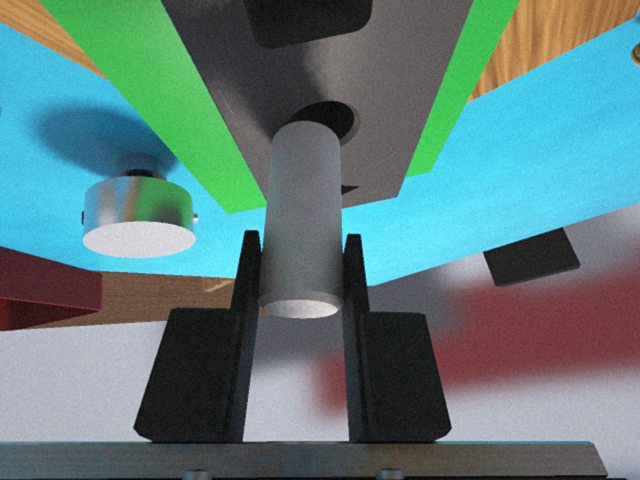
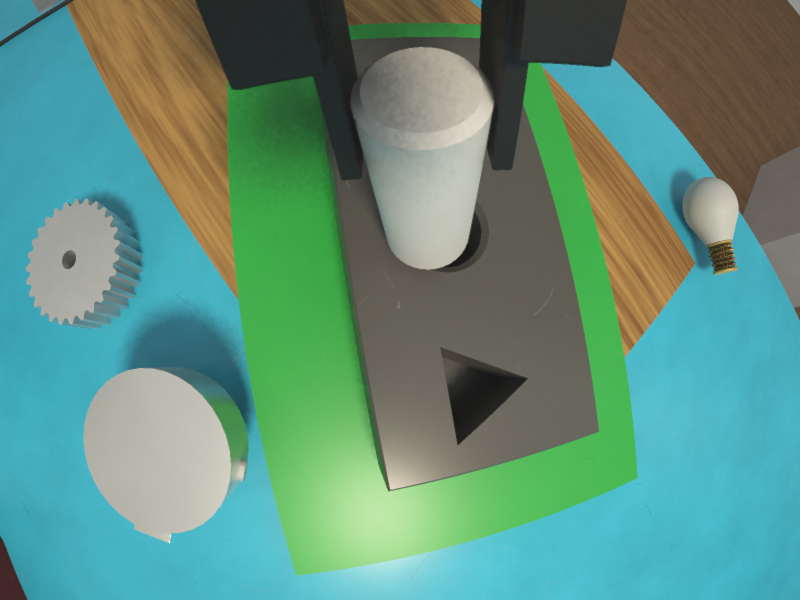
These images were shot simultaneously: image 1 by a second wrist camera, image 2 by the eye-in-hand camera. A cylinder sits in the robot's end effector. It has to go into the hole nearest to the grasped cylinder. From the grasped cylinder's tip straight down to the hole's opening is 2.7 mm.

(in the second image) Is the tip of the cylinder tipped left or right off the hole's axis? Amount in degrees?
right, 12.4 degrees
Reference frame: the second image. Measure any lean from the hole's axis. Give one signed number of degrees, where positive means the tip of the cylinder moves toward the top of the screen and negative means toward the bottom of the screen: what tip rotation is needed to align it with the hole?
6.3
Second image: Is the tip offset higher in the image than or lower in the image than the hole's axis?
lower
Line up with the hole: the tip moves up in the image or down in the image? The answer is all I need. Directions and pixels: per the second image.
up
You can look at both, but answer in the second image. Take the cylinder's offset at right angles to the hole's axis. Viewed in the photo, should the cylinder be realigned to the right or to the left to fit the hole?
Right
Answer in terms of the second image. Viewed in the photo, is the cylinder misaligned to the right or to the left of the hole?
Left
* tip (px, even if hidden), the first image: x=306, y=143
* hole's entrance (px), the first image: x=322, y=130
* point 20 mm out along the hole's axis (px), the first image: x=333, y=176
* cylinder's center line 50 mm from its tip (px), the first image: x=302, y=265
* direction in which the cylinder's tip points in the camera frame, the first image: [0.01, -0.89, 0.45]
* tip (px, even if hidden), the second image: x=427, y=232
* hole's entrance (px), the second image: x=445, y=226
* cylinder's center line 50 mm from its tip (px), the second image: x=423, y=133
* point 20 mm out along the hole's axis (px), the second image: x=462, y=204
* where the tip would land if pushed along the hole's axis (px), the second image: x=425, y=235
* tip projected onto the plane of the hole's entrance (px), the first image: x=305, y=137
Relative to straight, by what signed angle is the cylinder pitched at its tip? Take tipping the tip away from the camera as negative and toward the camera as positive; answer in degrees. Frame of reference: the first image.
-9.2°
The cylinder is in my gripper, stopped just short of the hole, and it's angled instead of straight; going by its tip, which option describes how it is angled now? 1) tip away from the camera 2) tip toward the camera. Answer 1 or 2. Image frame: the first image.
1
